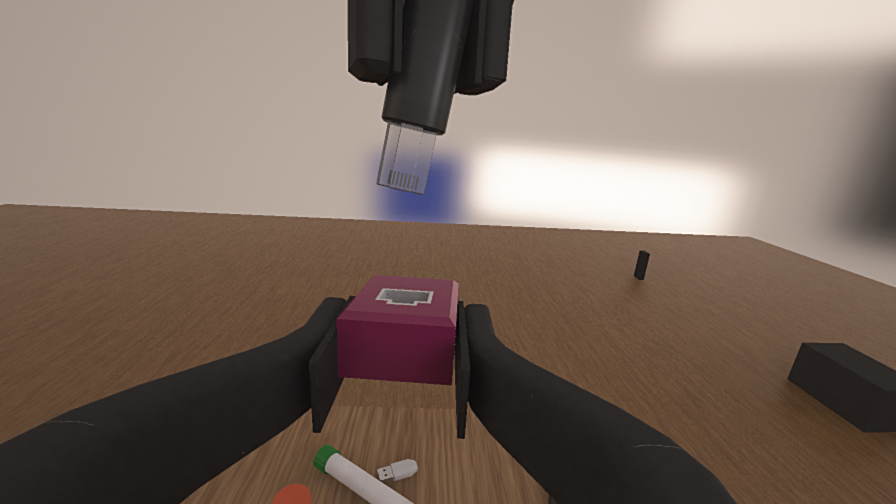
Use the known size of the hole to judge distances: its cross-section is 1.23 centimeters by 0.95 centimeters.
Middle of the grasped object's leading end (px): (400, 189)
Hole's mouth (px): (405, 295)
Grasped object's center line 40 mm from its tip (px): (435, 16)
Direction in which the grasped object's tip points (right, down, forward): [-0.22, 0.96, 0.18]
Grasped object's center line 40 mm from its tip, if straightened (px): (405, 9)
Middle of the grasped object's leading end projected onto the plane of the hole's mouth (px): (397, 296)

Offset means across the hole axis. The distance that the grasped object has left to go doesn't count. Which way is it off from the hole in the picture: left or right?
Left

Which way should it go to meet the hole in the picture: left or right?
Right

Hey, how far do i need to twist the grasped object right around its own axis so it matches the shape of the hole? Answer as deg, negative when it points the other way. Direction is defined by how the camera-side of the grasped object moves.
-6

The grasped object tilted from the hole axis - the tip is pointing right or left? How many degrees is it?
Left, 10°
